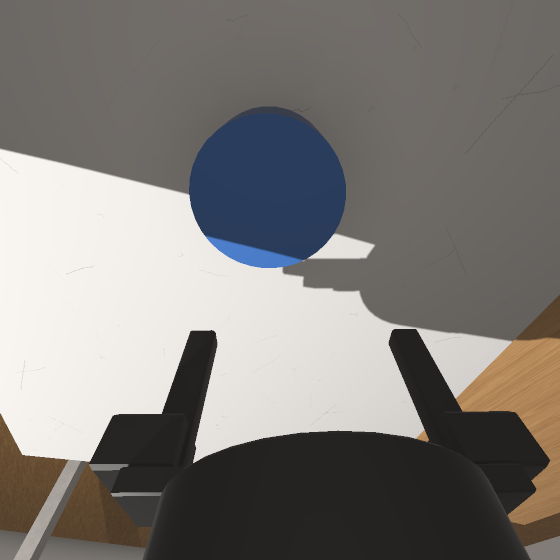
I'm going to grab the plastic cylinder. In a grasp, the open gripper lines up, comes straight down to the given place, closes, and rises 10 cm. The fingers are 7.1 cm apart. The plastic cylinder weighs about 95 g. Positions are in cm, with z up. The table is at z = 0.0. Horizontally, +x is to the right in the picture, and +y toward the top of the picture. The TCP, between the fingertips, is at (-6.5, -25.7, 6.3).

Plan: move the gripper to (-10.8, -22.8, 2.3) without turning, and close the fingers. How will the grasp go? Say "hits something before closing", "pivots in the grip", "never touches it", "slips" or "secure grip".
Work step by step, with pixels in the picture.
Open fingertips: (132, 229) and (283, 229)
Their height above the table: 2.3 cm
Way in: a finger hits the plastic cylinder at (303, 245).
Answer: hits something before closing
